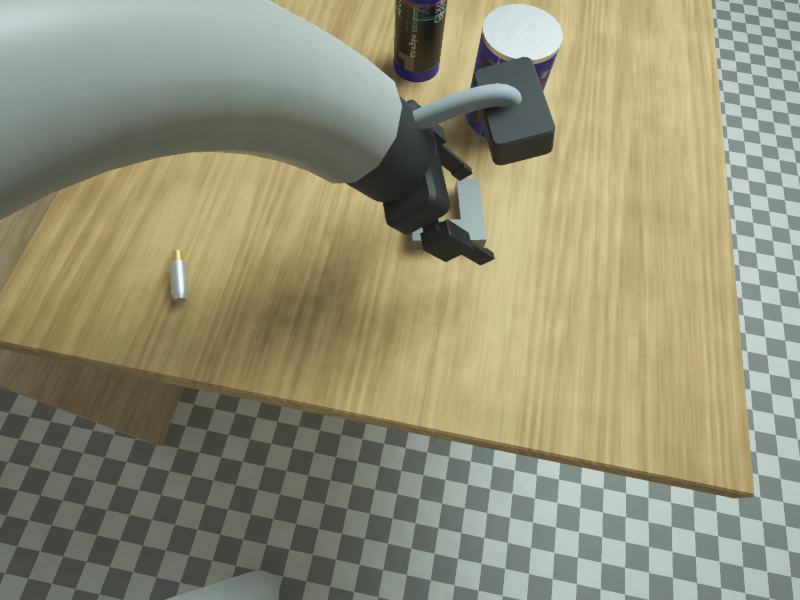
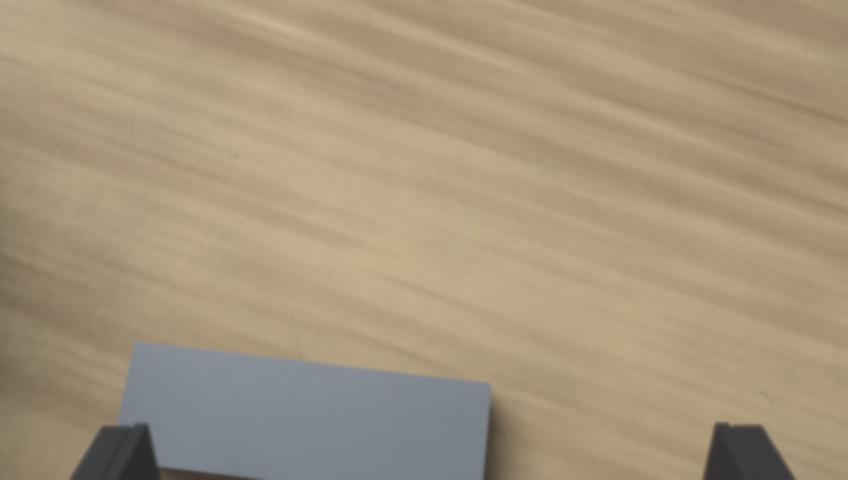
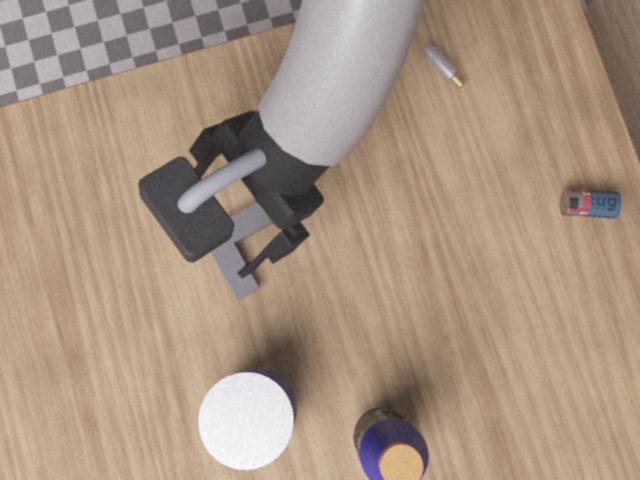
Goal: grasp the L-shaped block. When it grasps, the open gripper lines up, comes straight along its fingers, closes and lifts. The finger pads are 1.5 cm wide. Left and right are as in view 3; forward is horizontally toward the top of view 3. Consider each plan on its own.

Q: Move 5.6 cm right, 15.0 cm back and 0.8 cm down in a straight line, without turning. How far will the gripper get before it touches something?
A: About 9.3 cm

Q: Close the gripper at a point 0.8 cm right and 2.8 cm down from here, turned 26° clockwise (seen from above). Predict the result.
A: A finger hits the L-shaped block on the way in.

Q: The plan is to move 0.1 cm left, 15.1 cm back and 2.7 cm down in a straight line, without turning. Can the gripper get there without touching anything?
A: No

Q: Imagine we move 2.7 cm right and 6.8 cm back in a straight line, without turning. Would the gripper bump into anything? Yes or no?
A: No
